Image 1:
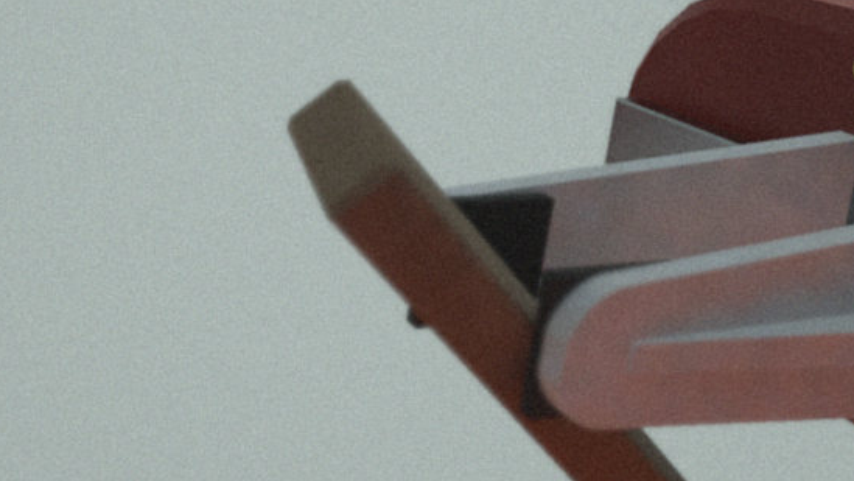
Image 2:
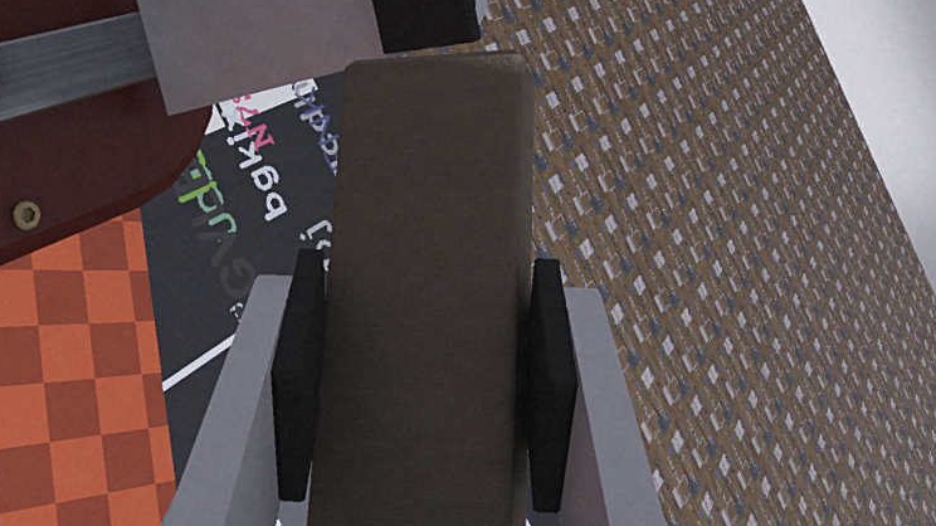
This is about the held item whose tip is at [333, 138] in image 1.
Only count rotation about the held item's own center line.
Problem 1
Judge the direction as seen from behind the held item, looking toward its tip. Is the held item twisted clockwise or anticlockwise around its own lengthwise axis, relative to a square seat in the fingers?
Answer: anticlockwise
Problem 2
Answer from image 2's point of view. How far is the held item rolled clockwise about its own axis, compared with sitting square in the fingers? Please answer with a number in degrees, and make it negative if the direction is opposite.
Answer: -16
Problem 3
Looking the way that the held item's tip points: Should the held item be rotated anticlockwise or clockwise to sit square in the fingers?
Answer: clockwise
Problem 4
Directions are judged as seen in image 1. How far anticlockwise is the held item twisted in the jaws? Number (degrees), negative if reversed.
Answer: -16
